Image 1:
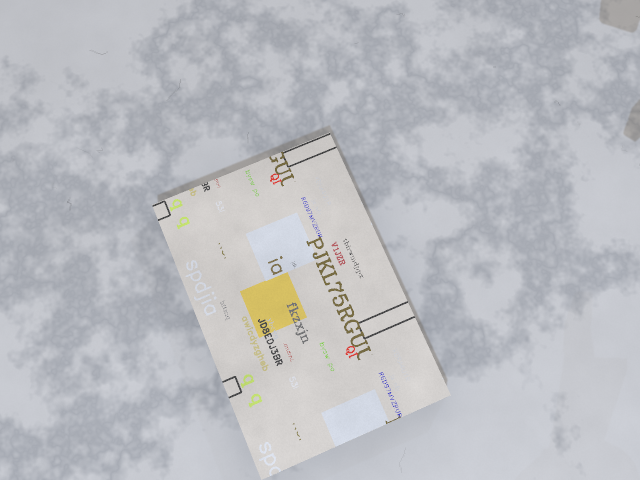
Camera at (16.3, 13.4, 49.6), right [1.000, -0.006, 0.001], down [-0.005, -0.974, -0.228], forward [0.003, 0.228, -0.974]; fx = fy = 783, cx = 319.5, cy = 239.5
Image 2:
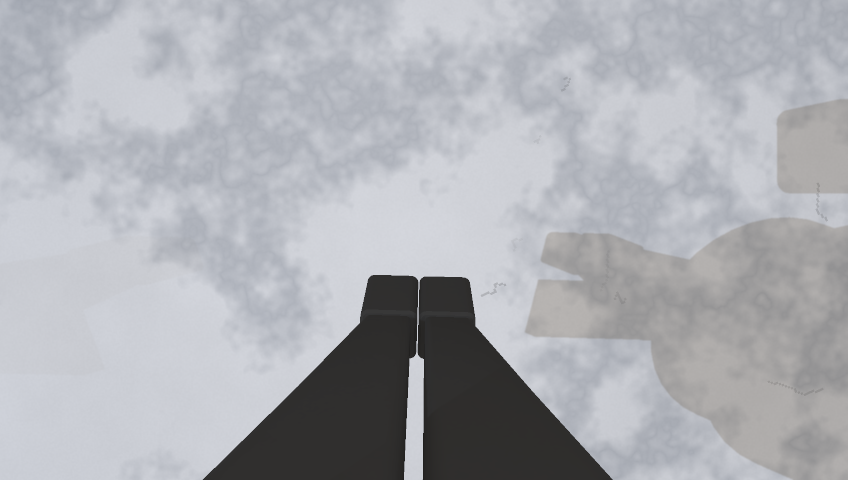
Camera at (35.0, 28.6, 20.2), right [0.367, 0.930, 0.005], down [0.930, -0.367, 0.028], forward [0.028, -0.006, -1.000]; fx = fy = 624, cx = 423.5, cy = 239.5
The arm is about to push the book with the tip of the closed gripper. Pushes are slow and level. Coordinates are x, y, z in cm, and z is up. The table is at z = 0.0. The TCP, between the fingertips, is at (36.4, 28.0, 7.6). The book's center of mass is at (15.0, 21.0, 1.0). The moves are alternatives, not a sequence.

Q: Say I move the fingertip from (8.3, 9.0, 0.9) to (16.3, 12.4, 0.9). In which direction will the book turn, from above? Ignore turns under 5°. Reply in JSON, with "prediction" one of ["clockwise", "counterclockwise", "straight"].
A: {"prediction": "counterclockwise"}

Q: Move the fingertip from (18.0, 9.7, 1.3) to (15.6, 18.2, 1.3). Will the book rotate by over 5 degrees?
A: No.

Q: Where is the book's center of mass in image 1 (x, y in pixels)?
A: (297, 299)

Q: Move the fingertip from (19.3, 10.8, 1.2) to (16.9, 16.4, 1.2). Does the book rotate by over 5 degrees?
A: No

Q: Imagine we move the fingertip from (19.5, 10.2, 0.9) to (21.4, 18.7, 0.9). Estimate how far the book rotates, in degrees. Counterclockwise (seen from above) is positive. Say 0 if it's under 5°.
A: 26

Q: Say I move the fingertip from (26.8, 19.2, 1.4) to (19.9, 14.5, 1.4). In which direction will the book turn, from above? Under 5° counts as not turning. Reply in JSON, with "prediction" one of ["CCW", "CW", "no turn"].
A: {"prediction": "CW"}

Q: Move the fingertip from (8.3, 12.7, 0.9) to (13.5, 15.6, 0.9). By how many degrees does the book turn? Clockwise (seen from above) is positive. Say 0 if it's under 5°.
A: -14

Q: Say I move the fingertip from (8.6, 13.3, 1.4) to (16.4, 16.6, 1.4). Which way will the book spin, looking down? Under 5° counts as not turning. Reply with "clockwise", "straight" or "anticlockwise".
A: anticlockwise

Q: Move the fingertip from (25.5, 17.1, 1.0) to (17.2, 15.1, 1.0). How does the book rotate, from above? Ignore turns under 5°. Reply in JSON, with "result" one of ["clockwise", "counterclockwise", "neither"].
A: {"result": "clockwise"}
